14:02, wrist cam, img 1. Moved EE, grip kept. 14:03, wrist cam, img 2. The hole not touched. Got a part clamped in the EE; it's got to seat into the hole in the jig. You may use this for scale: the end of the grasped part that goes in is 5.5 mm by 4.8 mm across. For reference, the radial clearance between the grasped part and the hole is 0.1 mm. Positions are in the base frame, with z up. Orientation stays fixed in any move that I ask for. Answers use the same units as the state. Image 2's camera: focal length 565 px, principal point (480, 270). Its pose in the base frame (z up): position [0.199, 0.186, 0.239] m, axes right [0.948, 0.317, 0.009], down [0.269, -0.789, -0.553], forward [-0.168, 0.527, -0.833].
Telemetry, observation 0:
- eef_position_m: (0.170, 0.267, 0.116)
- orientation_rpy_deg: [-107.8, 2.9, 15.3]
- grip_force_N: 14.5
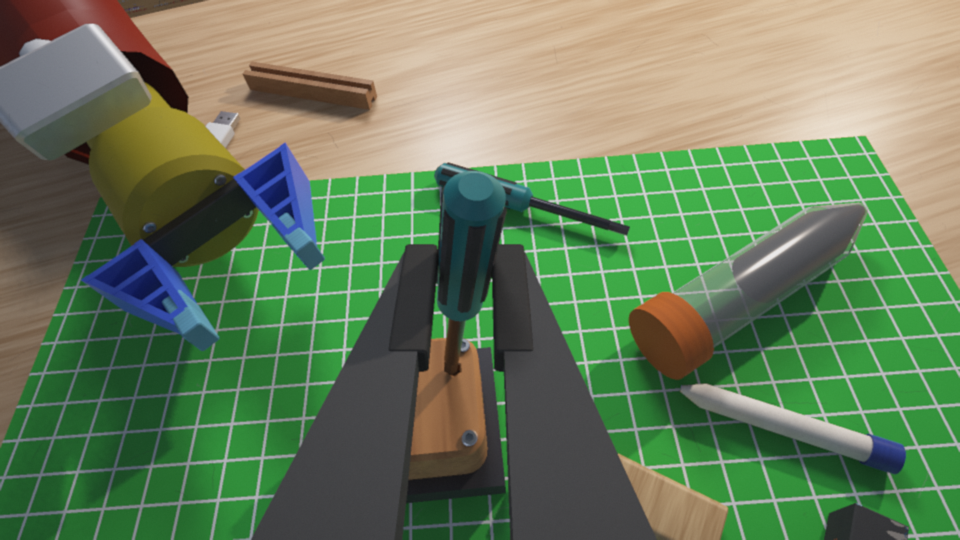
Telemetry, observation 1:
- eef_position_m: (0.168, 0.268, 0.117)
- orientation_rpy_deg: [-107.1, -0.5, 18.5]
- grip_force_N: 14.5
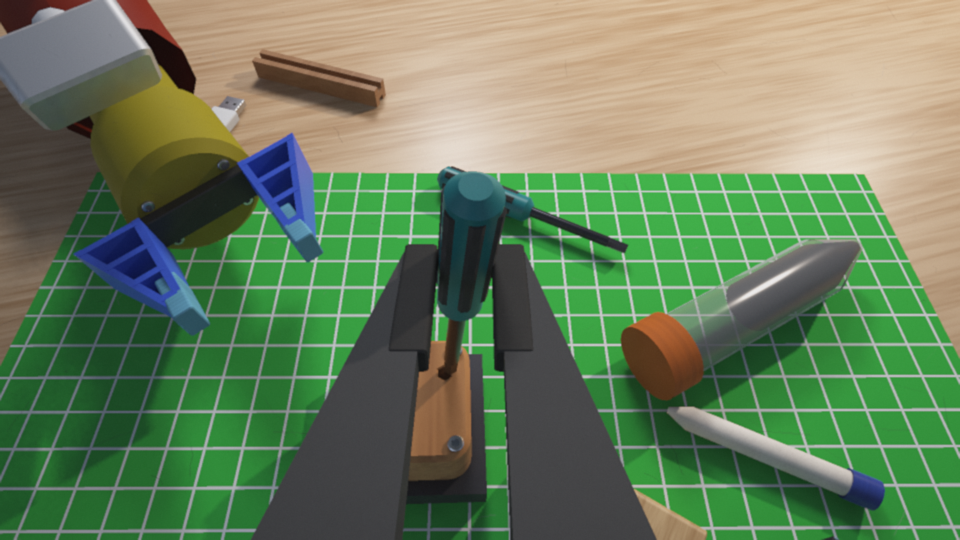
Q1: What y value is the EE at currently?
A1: 0.268 m
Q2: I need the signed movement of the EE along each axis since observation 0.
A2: (-0.002, 0.001, 0.001)
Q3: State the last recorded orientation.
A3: [-107.1, -0.5, 18.5]
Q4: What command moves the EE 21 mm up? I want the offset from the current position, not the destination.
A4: (0.000, 0.000, 0.021)
